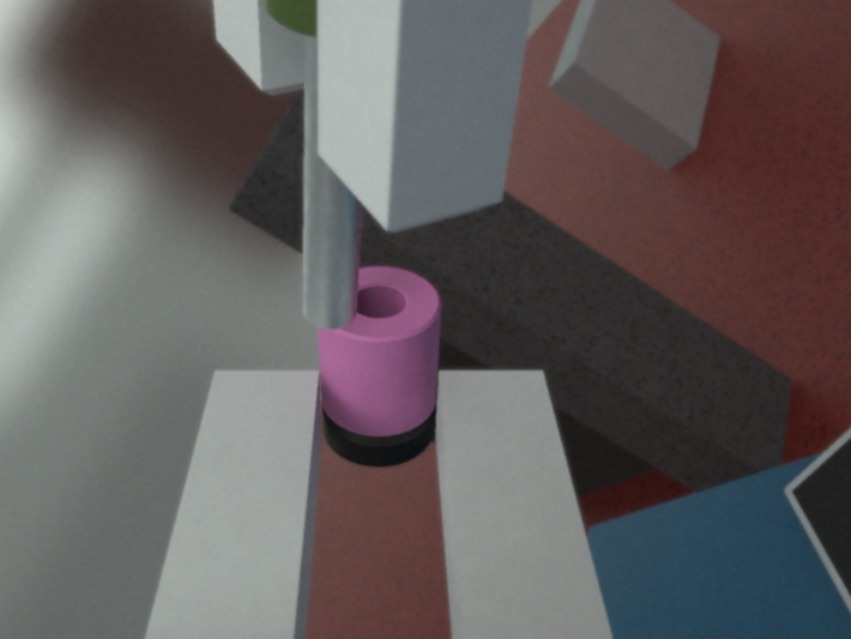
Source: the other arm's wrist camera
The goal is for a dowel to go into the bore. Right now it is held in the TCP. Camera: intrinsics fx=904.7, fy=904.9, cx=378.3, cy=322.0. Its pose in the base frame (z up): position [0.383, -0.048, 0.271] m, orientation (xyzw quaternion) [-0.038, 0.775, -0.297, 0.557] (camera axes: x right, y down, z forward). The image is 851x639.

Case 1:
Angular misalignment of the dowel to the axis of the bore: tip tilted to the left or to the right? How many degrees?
3.4° left
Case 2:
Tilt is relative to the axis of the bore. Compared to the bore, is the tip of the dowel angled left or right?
Left.
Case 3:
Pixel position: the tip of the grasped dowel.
(329, 311)
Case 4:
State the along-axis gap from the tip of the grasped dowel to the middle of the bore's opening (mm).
2.6
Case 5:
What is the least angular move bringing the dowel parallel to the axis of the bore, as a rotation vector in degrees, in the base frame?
[-1, 4, 2]
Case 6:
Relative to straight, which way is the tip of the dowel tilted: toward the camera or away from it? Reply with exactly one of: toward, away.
away
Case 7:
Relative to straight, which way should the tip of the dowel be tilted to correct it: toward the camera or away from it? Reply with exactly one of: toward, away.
toward
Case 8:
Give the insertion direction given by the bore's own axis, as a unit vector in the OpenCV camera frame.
[0.00, 0.79, 0.61]
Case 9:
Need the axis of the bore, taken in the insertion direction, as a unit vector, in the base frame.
[0.76, 0.39, -0.52]
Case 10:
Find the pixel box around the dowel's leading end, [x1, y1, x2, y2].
[303, 294, 356, 329]
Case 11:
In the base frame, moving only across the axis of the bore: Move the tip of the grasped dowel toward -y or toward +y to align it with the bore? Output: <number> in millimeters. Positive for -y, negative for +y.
7.1
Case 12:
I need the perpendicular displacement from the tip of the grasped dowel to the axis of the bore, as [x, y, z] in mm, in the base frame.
[0.9, -7.1, -4.1]
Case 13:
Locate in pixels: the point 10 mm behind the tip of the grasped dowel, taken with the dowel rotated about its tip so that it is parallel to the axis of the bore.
(326, 240)
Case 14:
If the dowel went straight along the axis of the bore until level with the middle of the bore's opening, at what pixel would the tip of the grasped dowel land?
(330, 328)
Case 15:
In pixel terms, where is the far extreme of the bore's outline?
(377, 284)
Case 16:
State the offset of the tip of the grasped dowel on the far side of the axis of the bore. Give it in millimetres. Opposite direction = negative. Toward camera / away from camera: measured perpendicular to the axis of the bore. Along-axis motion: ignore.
-5.6
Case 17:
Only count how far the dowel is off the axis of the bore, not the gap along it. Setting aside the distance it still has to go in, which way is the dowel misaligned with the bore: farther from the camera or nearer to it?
Nearer
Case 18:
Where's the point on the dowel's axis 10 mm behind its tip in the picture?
(332, 243)
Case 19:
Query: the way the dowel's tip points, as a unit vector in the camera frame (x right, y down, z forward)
[-0.06, 0.75, 0.66]
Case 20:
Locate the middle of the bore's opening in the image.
(378, 300)
